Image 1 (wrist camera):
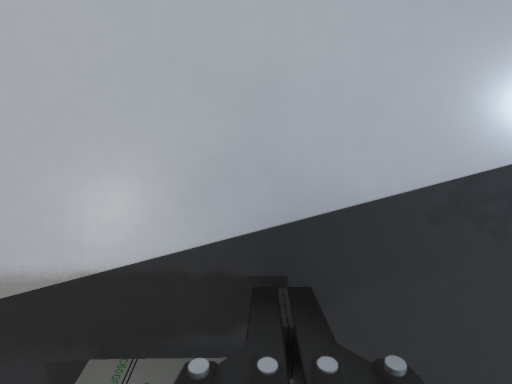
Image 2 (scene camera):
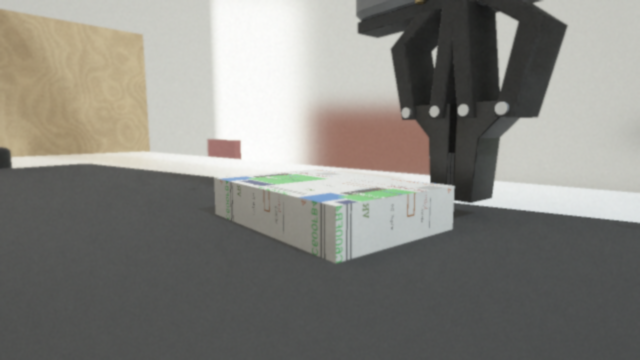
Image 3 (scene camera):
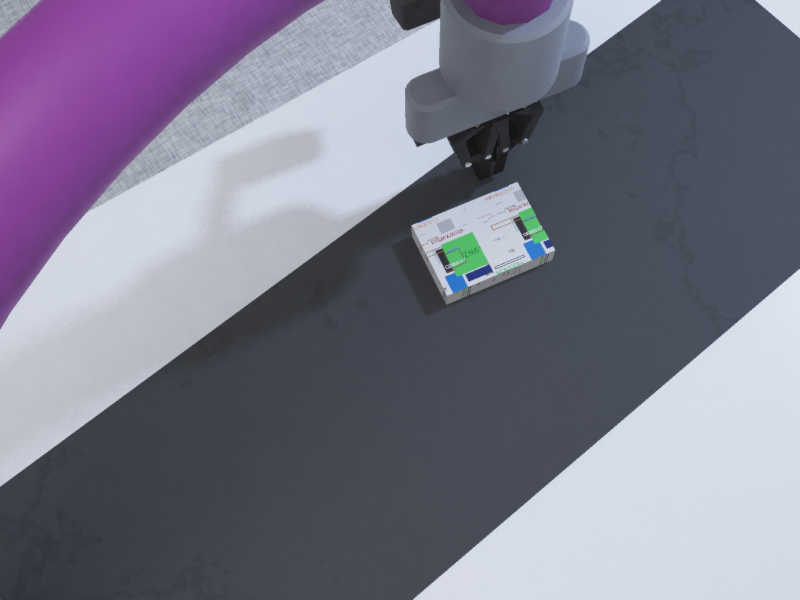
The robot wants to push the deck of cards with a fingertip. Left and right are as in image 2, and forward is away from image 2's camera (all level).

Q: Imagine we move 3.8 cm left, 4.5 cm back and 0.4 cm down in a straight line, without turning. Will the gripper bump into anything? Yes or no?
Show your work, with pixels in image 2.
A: Path of the gripper's tip: [460, 197] to [393, 236]
Height above the table: 0.8 cm to 0.3 cm
After 1.8 cm, a finger hits the deck of cards at [433, 208].
Answer: Yes
